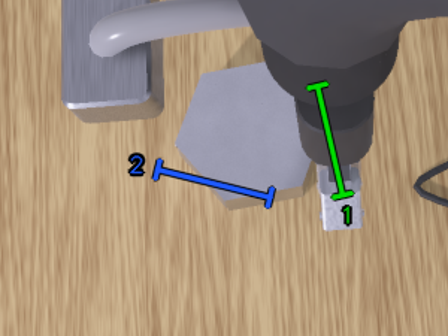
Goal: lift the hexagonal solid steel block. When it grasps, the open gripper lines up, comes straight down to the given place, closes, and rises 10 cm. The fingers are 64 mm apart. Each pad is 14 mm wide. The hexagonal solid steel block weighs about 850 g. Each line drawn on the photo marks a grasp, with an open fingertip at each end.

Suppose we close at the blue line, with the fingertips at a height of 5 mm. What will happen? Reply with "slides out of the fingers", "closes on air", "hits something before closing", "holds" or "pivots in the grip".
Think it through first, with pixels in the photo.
Open fingertips: [157, 169] and [269, 197]
Way in: a finger hits the hexagonal solid steel block at [271, 176].
Answer: hits something before closing
